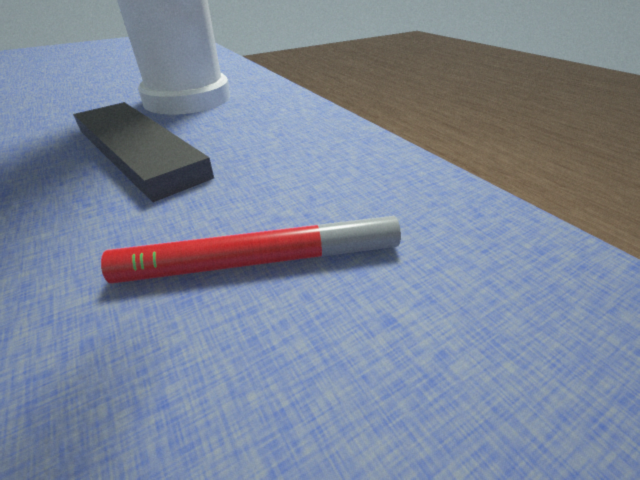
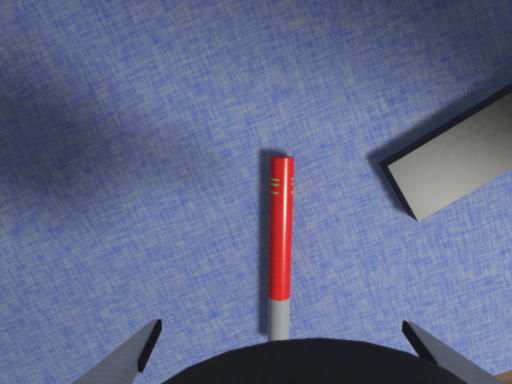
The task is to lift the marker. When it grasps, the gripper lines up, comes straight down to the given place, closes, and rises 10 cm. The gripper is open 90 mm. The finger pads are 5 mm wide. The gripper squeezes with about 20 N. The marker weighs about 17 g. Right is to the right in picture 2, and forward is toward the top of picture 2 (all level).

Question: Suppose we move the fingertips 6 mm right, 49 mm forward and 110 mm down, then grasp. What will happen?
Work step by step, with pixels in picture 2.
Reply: Open fingertips: [212, 159] and [346, 160]
Their height above the table: 5 mm
Way in: clear.
The fingers overlap it by 11 mm from their tips.
Width at the pads: 15 mm
Once gripped, the pads press on it head-on.
Weight: about 17 g
Center of mass: [279, 256], 69 mm horizontally from the middle of where it's gripped
The pads can hold that.
Answer: It's held firmly, and lifts cleanly.
